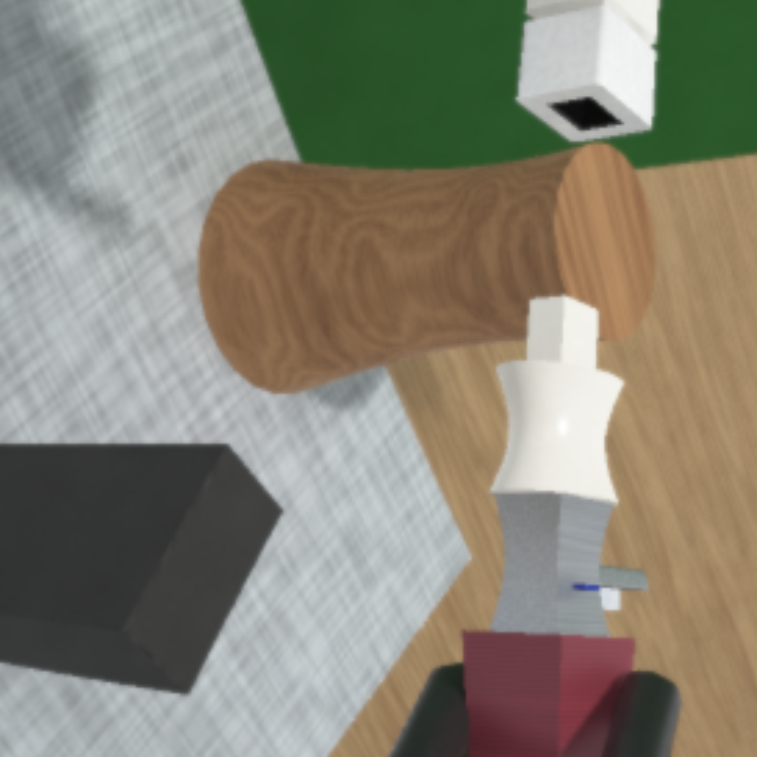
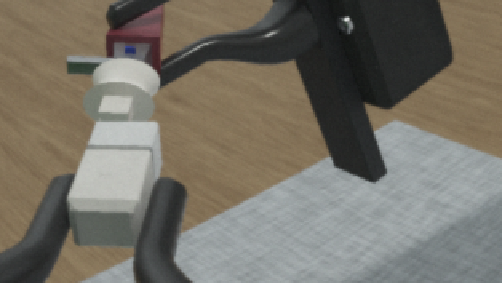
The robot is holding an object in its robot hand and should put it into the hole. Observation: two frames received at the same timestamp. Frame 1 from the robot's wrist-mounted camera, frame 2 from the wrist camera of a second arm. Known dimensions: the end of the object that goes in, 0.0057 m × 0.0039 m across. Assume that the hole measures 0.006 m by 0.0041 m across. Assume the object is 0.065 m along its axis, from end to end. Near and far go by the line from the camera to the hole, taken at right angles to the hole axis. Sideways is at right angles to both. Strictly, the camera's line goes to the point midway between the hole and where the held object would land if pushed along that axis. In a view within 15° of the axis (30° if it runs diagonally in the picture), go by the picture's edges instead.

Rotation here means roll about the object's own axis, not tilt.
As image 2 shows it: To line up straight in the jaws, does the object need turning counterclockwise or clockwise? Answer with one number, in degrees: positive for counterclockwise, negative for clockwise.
21

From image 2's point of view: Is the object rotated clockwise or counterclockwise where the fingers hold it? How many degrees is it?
clockwise, 21 degrees

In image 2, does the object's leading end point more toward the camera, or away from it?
toward

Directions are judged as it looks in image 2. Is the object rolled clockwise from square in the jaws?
yes
